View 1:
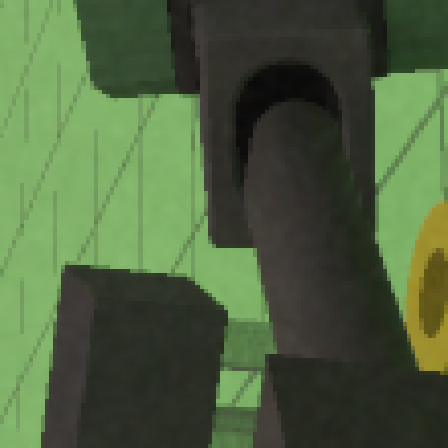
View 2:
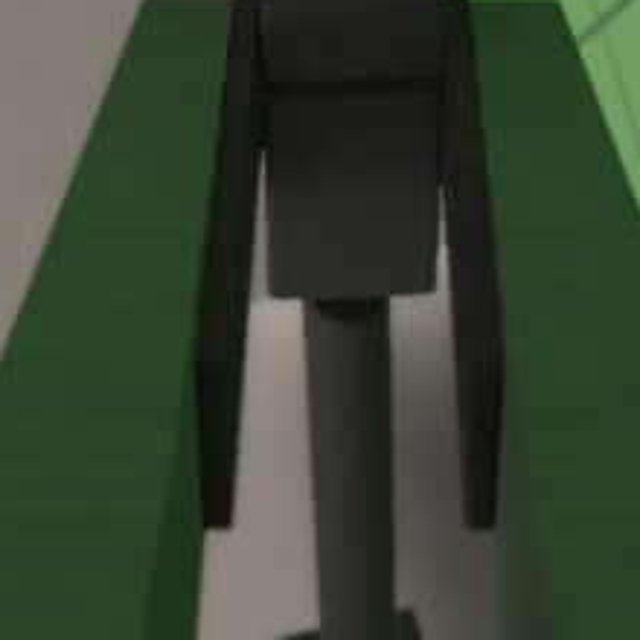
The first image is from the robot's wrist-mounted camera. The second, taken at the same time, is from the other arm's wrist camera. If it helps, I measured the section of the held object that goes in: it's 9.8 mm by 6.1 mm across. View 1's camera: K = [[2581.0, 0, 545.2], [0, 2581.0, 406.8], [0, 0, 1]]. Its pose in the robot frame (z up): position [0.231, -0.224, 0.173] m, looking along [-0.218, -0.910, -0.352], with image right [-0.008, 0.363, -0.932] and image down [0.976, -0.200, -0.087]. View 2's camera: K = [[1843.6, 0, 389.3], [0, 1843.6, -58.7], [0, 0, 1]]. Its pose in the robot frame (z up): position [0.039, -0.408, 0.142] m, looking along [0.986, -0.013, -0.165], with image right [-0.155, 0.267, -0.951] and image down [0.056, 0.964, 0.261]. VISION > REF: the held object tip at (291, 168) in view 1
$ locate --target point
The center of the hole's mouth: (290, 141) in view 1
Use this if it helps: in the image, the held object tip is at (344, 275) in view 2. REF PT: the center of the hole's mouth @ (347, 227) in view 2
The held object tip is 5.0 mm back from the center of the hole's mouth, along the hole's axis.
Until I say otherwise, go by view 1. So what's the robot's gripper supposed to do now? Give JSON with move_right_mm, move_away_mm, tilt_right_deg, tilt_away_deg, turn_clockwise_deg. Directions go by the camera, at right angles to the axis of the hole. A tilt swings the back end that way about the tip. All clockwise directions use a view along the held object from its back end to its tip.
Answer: {"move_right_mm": 0.2, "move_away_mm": -0.3, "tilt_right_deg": -2, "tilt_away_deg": -2, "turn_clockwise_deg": -10}

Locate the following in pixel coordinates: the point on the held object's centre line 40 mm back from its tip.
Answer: (357, 407)

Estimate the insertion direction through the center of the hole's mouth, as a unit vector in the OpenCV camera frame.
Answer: [-0.15, -0.39, 0.91]

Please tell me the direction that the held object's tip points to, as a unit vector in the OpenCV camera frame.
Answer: [-0.18, -0.41, 0.90]

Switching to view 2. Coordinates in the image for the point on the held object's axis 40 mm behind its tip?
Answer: (356, 612)

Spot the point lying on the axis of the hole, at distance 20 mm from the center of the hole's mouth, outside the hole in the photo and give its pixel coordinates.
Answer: (346, 421)

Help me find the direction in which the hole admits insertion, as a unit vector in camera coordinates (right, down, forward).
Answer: [0.02, -0.85, -0.53]

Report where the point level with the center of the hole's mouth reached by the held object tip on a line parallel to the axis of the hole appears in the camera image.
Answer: (344, 224)

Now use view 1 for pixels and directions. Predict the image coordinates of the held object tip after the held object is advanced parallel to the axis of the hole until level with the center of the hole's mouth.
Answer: (287, 146)
